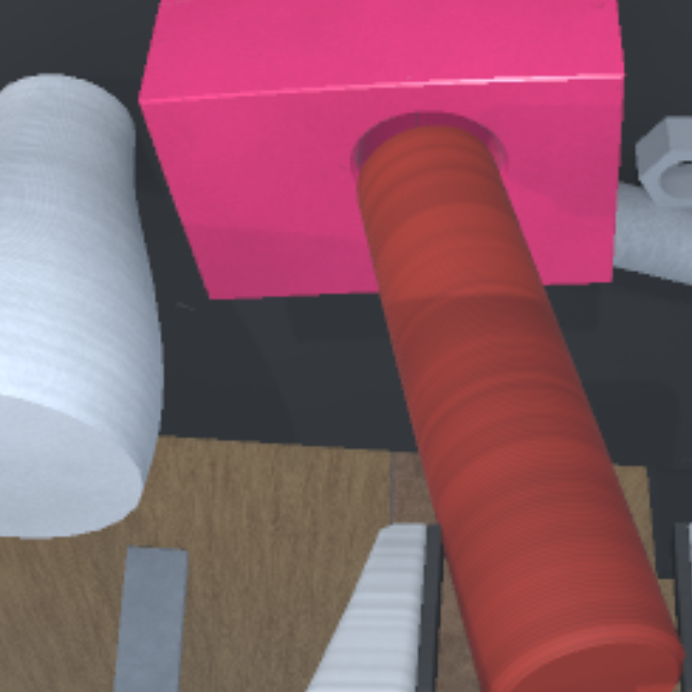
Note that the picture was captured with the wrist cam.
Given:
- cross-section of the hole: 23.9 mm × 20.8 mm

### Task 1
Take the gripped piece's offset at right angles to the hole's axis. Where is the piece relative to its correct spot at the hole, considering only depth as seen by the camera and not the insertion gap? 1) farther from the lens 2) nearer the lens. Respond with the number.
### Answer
2
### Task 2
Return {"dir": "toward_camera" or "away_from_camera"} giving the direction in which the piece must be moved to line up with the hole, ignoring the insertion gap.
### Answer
{"dir": "away_from_camera"}
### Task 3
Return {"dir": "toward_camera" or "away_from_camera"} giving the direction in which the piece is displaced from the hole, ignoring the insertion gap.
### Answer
{"dir": "toward_camera"}
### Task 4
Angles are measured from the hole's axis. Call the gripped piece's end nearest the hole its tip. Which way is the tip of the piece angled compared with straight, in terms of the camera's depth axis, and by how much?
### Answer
Away from the camera, 14°
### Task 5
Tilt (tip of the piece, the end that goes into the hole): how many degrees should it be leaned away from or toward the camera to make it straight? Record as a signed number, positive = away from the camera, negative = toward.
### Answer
-14°
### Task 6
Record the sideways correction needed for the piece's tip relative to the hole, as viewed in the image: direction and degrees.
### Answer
Right, 11°
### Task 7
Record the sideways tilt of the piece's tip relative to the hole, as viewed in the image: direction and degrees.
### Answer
Left, 11°
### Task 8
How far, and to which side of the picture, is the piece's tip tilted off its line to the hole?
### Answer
11° to the left
